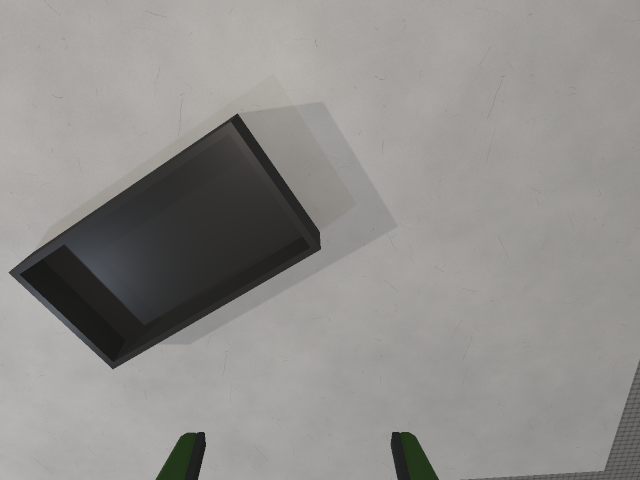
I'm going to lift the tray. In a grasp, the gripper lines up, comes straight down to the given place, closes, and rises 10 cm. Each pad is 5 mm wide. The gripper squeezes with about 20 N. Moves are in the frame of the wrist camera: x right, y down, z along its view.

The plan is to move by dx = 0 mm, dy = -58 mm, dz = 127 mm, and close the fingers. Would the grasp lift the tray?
Yes
